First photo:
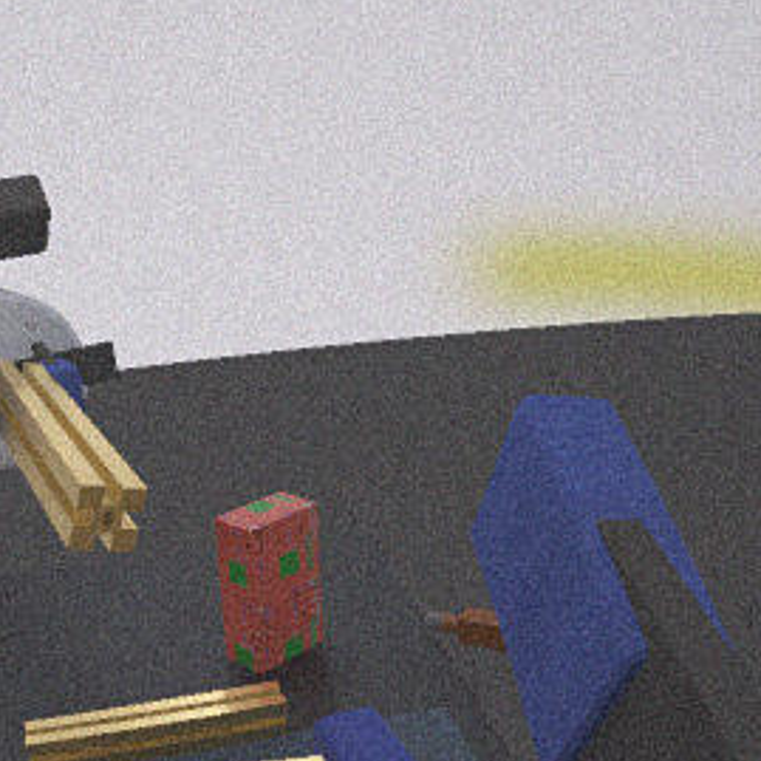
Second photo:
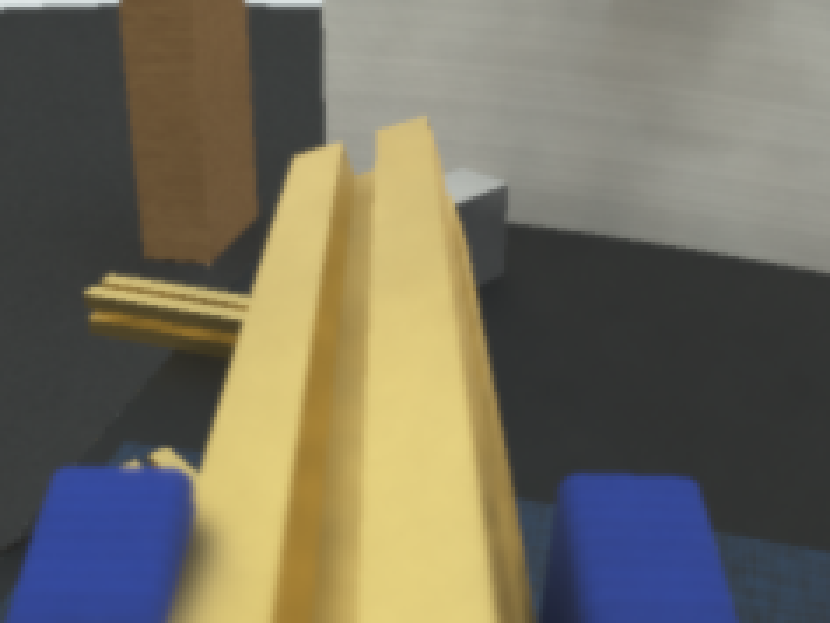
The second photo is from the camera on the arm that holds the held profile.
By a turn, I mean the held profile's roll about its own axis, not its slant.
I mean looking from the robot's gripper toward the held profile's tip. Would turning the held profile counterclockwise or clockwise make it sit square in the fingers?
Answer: clockwise
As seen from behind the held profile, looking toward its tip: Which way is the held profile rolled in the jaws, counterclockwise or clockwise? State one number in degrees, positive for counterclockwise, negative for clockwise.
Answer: +19
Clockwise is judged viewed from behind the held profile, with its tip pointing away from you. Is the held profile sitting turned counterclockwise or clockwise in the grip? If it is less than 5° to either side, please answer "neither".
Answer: counterclockwise
